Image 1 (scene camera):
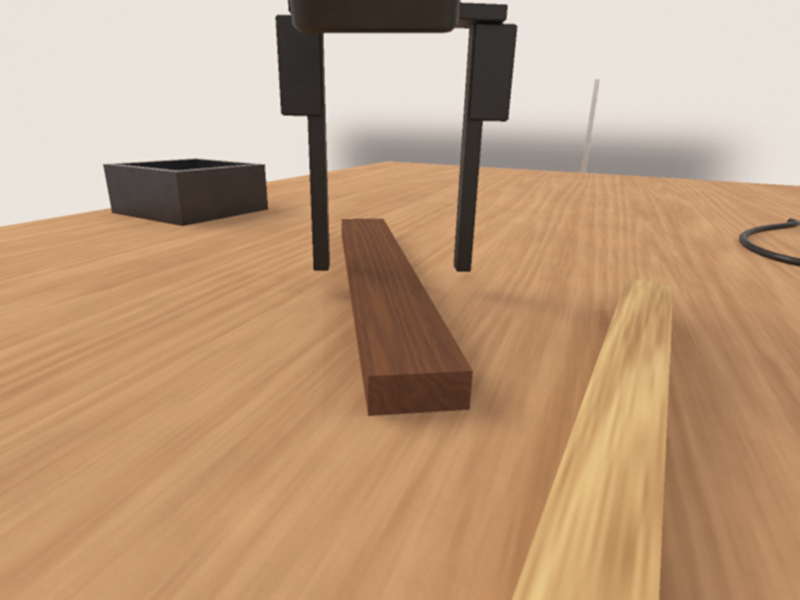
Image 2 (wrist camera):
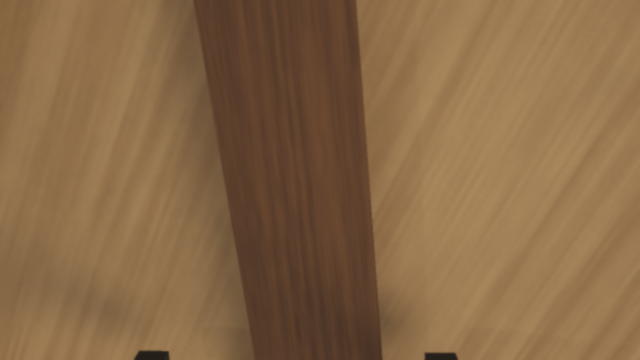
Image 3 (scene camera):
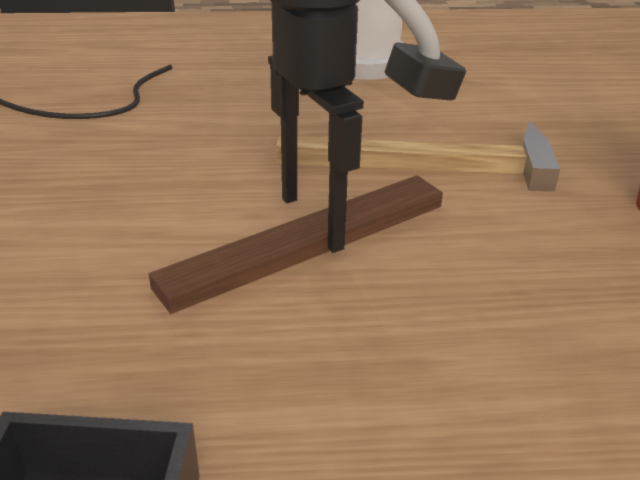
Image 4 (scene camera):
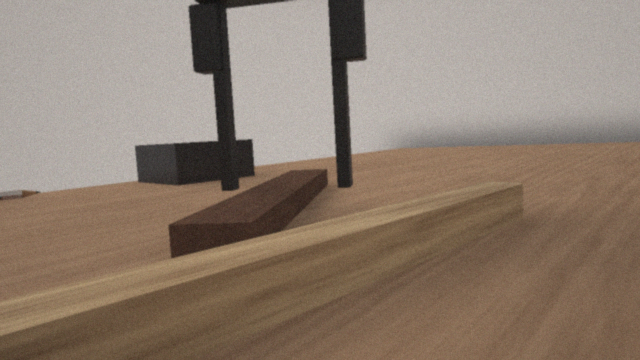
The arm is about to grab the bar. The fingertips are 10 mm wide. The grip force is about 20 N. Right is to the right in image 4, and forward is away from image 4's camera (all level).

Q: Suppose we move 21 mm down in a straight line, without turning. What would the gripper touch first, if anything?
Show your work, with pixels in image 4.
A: Path of the gripper's tip: (286, 188) to (288, 222)
Height above the table: 12 mm to -8 mm
After 13 mm, a finger hits the table at (234, 212).
Answer: The table
